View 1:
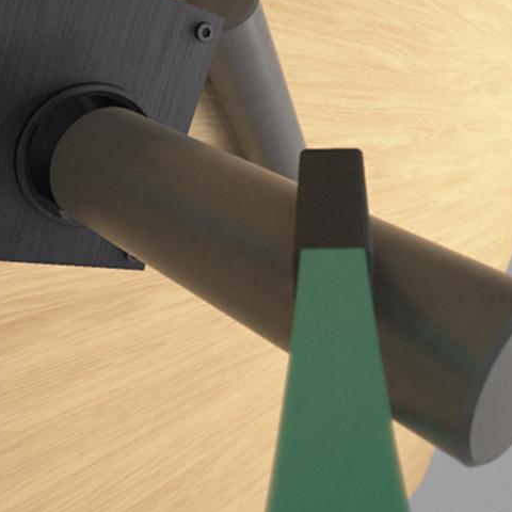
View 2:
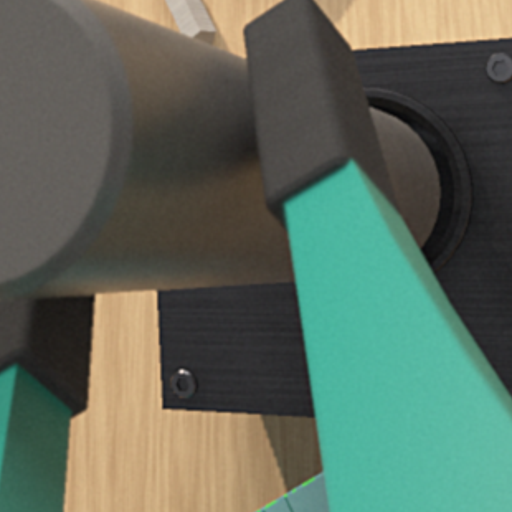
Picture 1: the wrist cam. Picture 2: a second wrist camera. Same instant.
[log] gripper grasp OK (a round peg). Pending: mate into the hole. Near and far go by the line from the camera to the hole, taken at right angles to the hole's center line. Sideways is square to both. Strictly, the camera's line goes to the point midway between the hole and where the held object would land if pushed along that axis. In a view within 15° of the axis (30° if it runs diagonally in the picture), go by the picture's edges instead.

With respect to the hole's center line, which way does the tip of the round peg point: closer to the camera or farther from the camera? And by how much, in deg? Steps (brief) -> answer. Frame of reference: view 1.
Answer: If it were straight, the round peg would be seen about 32° from end-on
It's seen about 37° from end-on
Its back end leans 37 - 32 = 5° farther from the camera, so its tip points closer to the camera
=> 5 degrees closer

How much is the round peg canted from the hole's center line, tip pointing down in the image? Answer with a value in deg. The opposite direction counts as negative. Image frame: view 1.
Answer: +5
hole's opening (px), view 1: (93, 158)
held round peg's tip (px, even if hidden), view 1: (103, 165)
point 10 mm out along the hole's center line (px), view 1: (111, 170)
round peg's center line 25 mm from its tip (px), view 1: (163, 196)
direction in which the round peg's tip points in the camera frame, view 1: [-0.73, -0.33, 0.59]
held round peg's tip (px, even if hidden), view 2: (358, 192)
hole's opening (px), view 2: (365, 190)
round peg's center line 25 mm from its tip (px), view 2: (313, 185)
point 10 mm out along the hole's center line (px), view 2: (352, 194)
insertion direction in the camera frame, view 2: [0.40, 0.05, 0.92]
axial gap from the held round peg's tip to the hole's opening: 5.7 mm
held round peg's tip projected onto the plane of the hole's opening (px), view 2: (365, 190)
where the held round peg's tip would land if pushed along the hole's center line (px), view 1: (94, 158)
